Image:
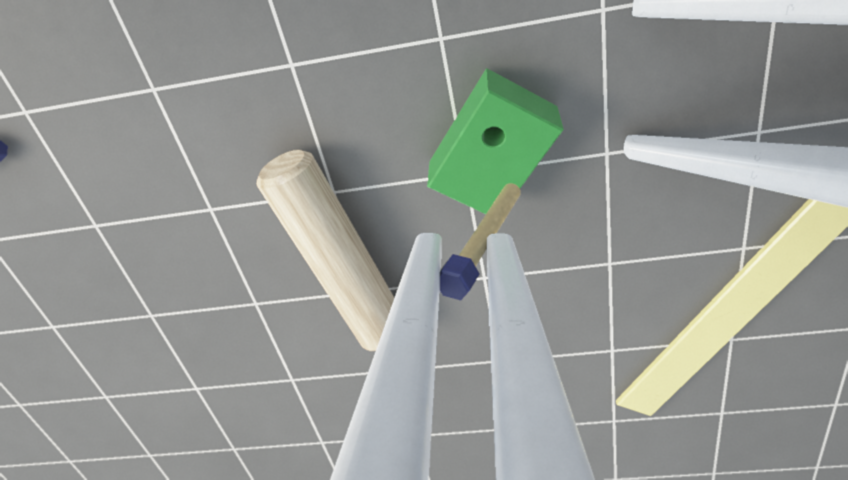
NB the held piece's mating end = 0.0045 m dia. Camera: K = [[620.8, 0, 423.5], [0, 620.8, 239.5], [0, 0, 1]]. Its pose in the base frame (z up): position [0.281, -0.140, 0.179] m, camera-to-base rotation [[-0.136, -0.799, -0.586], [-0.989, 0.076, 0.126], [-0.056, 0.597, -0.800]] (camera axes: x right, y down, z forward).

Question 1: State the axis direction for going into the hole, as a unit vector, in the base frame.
[0.00, 0.00, -1.00]
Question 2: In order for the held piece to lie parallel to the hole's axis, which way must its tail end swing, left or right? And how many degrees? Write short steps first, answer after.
Leading end at (512, 191)
30 mm back along its center line: (467, 260)
If it were straight, that would be at (520, 265)
The difference has a component of 51.8 px left
At about 4.64 px/mm, that's 51.8 / 4.64 = 11.2 mm
Its tail end leans asin(11.2 / 30) = 22° that way, so its leading end points right
Final answer: Right, 22°
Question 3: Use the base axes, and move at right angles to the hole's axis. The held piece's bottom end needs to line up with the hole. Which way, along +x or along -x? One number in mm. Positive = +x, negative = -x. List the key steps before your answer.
Move right ≈ -3.6 mm, along [0.02, -1.00, 0.00]
Move farther from the camera ≈ -1.1 mm, along [-1.00, -0.02, 0.00]
x: -3.6 × 0.02 + -1.1 × -1.0 = 1.0 mm
Final answer: 1.0
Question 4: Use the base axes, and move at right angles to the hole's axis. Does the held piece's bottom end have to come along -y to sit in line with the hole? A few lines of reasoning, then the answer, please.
Move right ≈ -3.6 mm, along [0.02, -1.00, 0.00]
Move farther from the camera ≈ -1.1 mm, along [-1.00, -0.02, 0.00]
y: -3.6 × -1.0 + -1.1 × -0.02 = 3.6 mm
Final answer: No
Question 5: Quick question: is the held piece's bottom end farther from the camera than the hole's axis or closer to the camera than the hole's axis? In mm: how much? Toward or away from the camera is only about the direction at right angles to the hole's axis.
Farther, 1.1 mm
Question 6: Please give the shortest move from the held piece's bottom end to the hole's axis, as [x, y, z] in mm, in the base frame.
[1.0, 3.6, 0.0]
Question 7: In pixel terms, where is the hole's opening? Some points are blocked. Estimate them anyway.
(493, 137)
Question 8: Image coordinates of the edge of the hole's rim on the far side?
(494, 146)
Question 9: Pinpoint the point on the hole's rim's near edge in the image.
(492, 127)
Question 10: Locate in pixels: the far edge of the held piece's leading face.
(512, 198)
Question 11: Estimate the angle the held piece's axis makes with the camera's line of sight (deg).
36°
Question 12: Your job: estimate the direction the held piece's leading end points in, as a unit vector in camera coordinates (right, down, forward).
[0.42, -0.56, 0.71]
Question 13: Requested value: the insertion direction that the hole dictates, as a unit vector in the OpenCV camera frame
[0.06, -0.60, 0.80]
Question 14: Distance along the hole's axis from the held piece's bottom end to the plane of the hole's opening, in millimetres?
28.3 mm
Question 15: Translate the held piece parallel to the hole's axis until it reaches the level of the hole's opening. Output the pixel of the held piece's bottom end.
(506, 139)
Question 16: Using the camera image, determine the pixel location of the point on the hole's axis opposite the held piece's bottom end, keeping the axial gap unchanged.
(497, 188)
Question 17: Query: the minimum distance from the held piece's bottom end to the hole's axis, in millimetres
3.7 mm
